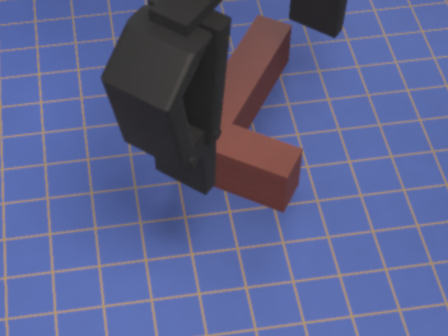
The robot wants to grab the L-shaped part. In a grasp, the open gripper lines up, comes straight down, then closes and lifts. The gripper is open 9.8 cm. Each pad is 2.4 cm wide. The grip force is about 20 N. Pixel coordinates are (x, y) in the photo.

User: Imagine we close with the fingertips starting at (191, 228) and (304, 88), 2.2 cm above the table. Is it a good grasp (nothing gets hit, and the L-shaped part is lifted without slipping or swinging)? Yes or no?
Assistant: Yes
